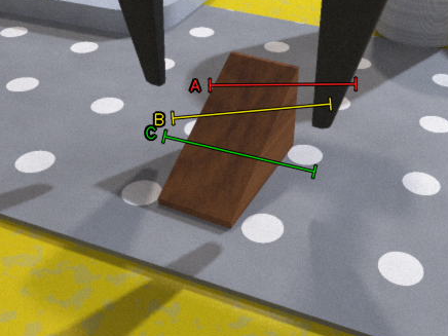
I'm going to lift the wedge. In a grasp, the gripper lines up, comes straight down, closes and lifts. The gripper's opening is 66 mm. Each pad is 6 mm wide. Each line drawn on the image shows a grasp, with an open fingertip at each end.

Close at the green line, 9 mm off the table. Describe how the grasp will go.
It's held firmly, and lifts cleanly.
